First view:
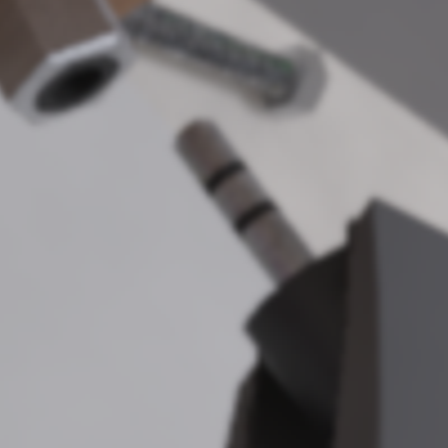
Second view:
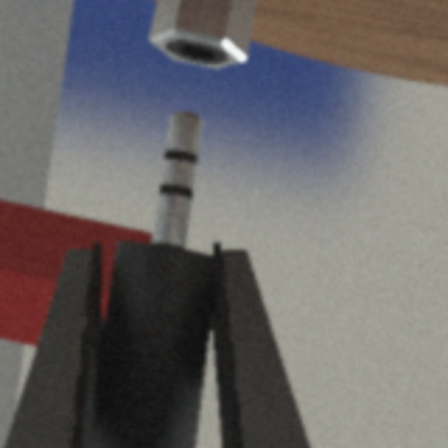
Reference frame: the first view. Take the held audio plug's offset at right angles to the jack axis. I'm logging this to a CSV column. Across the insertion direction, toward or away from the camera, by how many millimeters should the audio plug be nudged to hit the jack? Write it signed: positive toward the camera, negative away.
6.7
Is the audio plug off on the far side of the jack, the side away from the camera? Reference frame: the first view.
Yes
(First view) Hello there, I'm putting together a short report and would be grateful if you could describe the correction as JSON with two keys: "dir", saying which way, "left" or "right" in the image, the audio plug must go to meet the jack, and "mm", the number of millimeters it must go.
{"dir": "left", "mm": 5.0}
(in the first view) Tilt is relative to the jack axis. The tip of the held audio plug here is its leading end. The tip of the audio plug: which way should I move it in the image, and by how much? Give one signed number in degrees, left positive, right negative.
-4°
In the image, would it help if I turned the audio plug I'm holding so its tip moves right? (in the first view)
Yes
